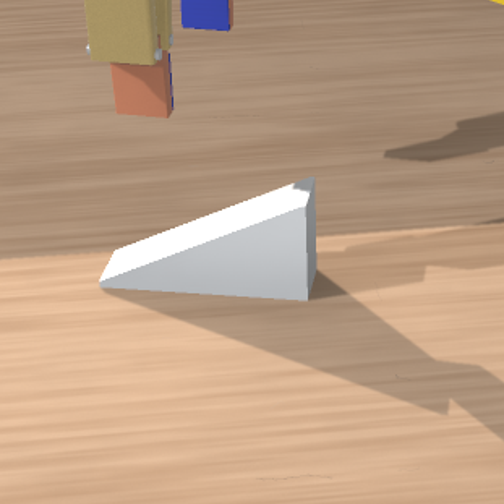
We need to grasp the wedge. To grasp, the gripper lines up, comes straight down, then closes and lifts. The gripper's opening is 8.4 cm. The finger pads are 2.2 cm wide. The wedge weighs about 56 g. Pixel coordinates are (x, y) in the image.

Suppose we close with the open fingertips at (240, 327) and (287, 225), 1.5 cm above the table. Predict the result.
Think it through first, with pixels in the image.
Way in: clear.
The fingers overlap it by 3.0 cm from their tips.
Width at the pads: 2.8 cm
Once gripped, the pads press on it head-on.
Weight: about 56 g
Center of mass: (237, 249), 1.7 cm horizontally from the middle of where it's gripped
The pads can hold that.
Answer: It's held firmly, and lifts cleanly.
